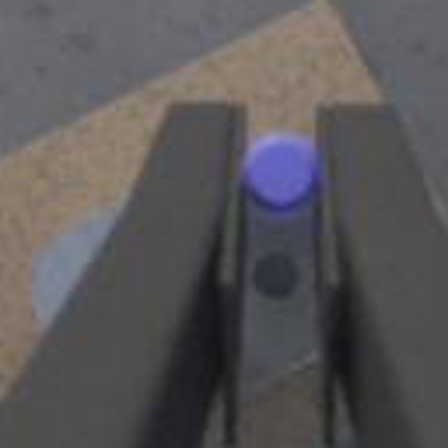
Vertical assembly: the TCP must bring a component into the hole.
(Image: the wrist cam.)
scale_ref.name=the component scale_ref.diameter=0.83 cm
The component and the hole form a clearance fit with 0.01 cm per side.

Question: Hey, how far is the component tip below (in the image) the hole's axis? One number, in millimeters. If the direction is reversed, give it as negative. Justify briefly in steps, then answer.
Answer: Tip at (280, 196), hole at (275, 277)
Gap along the axis ≈ 15.6 mm
Pushed straight in, it lands at (280, 200)
Its miss has a component of 77.2 px toward the top of the picture
Scale that way ≈ 5.61 px/mm
Offset = 77.2 / 5.61 = 13.8 mm
Answer: -13.8

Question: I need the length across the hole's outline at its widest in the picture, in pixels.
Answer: 48 px

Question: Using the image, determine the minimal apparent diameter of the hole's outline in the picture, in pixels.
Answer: 47 px

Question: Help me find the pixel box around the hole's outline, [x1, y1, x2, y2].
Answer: [251, 253, 299, 300]

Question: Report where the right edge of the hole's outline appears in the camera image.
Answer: (299, 277)

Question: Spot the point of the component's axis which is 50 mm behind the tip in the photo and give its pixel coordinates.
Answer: (280, 182)

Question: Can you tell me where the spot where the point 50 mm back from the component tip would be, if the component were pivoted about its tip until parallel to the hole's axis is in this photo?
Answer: (280, 182)
